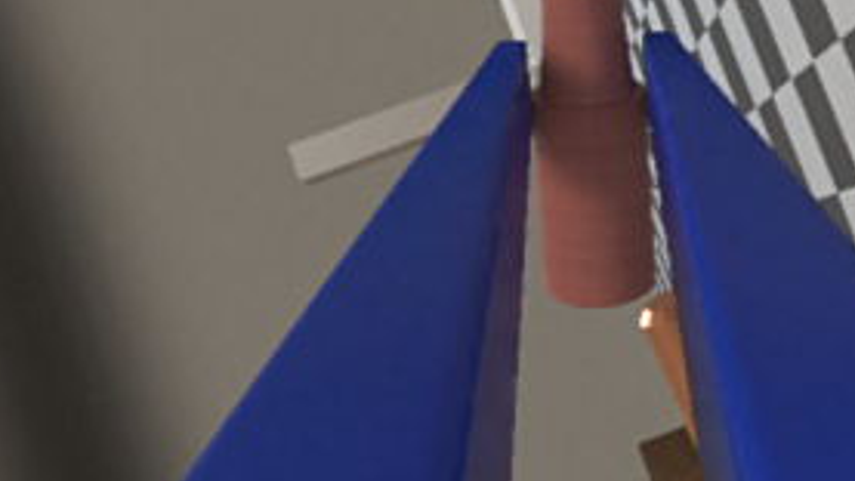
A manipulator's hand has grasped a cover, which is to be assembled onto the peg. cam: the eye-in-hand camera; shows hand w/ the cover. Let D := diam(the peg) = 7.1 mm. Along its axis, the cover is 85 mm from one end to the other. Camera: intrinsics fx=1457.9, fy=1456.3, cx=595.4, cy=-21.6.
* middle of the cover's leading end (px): (600, 284)
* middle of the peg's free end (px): (666, 299)
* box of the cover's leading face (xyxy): [545, 261, 656, 309]
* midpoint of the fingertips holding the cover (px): (586, 72)
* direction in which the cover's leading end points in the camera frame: [0.06, 0.97, 0.23]
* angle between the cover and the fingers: 90°
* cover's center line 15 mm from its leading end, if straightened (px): (540, 151)
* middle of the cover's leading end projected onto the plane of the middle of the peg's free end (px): (624, 336)
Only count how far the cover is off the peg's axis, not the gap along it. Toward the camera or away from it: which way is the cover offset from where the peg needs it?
Toward
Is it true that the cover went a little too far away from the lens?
No
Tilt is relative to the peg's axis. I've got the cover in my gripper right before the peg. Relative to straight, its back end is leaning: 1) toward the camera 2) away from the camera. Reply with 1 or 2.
1
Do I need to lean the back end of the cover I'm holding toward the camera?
No.
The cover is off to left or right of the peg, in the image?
Left
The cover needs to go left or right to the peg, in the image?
Right
